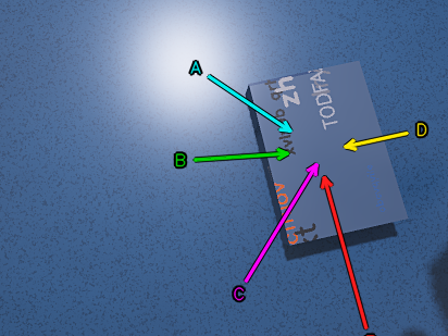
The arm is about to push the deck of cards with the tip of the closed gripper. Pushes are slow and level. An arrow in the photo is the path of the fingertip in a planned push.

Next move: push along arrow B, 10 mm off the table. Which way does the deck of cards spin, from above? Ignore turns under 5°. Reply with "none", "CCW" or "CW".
none
